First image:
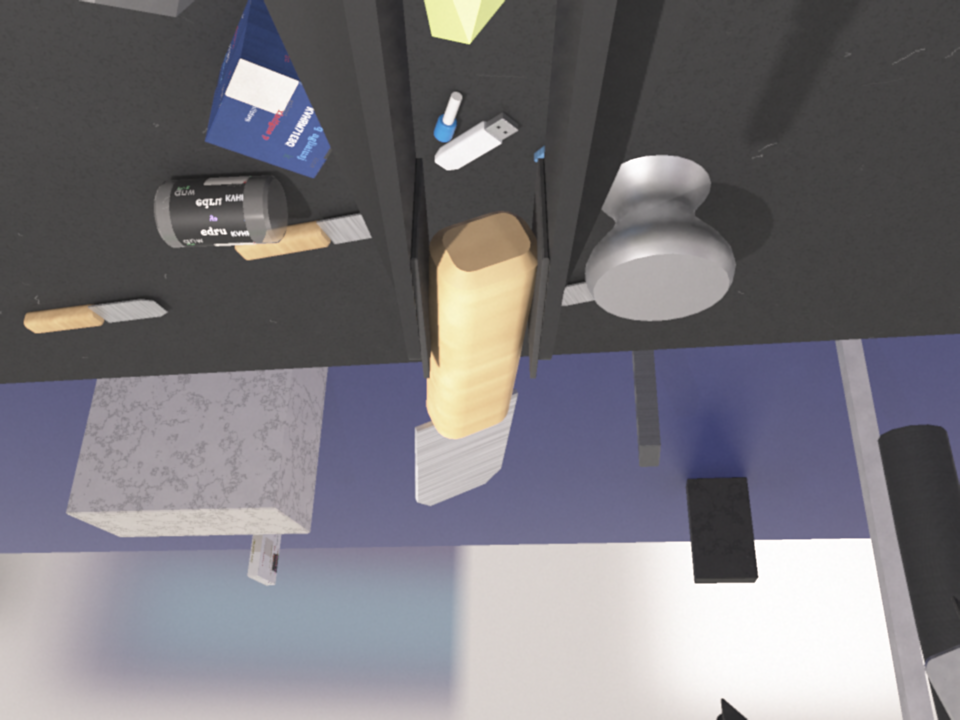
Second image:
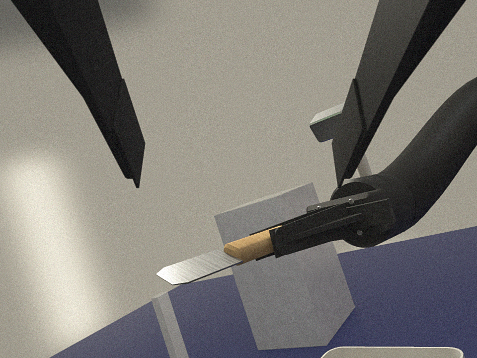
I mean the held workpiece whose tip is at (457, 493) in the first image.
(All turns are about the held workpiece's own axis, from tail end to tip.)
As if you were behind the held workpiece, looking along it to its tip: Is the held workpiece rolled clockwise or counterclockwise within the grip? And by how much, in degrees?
counterclockwise, 25°

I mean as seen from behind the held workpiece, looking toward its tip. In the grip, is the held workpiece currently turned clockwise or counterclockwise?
counterclockwise

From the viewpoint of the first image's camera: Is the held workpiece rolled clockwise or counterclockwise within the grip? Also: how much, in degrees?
counterclockwise, 25°

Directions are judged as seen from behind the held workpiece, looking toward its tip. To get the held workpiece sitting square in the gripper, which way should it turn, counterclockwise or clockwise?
clockwise
